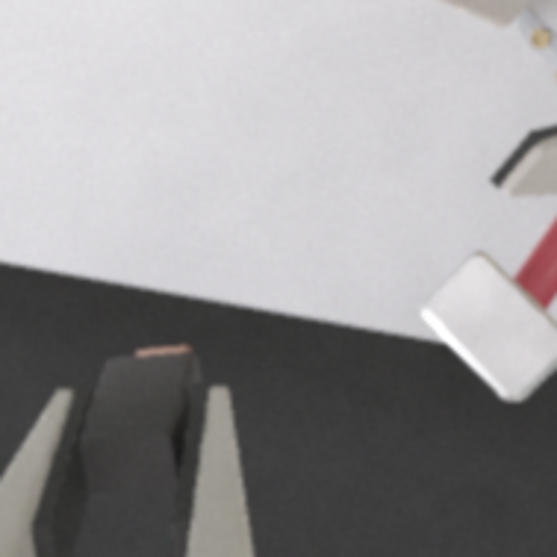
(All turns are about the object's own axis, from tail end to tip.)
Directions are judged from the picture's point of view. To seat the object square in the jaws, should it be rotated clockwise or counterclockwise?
clockwise

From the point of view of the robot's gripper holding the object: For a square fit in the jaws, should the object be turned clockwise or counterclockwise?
clockwise

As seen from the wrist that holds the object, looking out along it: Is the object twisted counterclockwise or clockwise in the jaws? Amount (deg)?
counterclockwise, 5.4 degrees
